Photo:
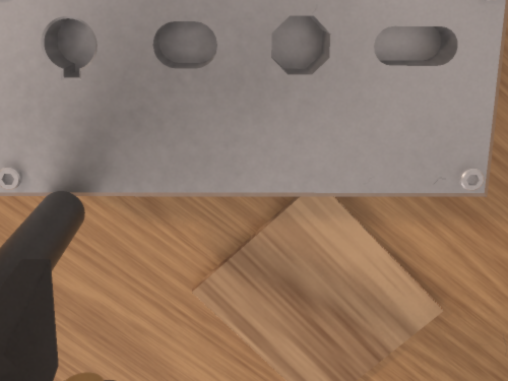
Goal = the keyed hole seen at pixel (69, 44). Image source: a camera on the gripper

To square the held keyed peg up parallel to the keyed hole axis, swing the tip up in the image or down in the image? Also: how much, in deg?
0 degrees

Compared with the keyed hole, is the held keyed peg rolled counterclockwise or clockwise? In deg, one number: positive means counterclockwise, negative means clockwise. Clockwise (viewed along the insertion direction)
0

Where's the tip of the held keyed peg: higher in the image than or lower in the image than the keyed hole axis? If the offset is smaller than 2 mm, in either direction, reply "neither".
lower

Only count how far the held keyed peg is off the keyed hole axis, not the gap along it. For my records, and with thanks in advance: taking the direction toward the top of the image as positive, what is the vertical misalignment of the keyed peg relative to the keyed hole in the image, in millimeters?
-41.0 mm

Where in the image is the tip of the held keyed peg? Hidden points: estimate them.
(63, 211)

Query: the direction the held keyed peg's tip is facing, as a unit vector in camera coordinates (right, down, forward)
[-0.01, -0.24, 0.97]

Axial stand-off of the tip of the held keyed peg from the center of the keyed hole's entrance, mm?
1.1 mm

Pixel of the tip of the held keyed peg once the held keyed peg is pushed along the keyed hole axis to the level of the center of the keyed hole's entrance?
(64, 209)

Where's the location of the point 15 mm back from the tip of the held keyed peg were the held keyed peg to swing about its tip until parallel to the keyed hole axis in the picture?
(44, 235)

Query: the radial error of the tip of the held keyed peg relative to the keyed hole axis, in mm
41.1
